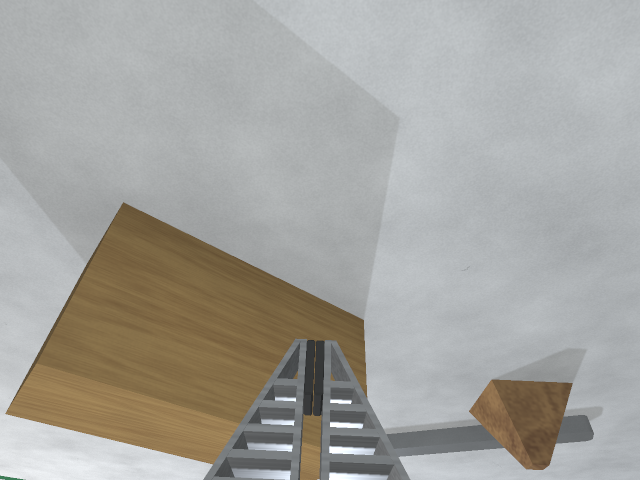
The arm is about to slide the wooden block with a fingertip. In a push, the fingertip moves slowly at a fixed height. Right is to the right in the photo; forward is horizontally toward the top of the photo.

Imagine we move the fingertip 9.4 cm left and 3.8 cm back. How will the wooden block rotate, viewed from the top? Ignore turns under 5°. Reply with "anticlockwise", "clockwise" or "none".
anticlockwise

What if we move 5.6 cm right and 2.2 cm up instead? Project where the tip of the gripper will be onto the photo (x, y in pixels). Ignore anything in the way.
[539, 440]

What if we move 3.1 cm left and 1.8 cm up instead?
[189, 411]

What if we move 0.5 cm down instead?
[315, 335]

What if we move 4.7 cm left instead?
[150, 347]
